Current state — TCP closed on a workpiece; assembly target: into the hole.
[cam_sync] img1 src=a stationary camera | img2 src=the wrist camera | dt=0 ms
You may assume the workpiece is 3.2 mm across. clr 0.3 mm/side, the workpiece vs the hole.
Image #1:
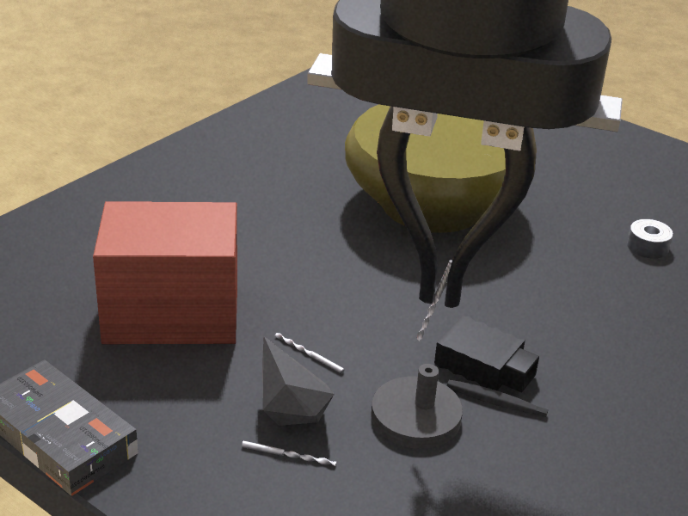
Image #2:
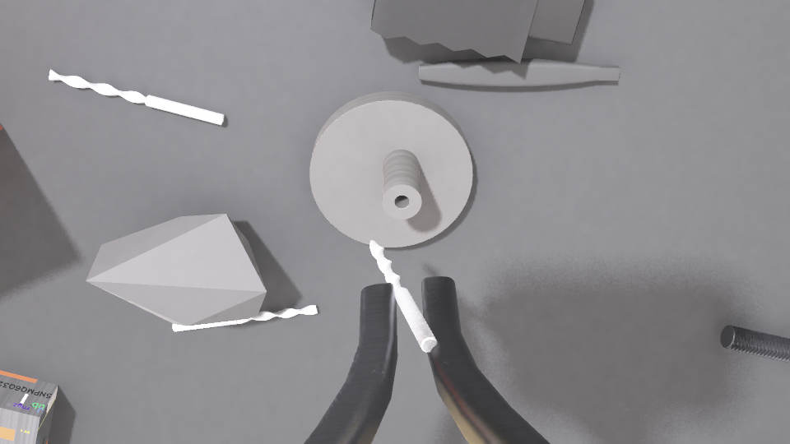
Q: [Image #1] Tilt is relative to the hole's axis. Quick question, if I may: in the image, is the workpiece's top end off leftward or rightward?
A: It is off 15° rightward.
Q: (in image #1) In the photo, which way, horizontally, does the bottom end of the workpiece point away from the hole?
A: Left
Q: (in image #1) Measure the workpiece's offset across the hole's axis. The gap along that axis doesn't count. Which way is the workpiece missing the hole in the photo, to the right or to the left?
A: It's missing it to the left.
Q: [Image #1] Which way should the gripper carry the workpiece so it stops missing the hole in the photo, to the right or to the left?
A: It should carry it to the right.
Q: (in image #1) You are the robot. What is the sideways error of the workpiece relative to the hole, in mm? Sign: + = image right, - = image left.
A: -6.9 mm
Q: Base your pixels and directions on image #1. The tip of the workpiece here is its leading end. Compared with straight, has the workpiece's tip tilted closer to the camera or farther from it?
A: Closer to the camera.
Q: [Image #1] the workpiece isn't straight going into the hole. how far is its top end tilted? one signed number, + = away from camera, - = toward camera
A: +4°
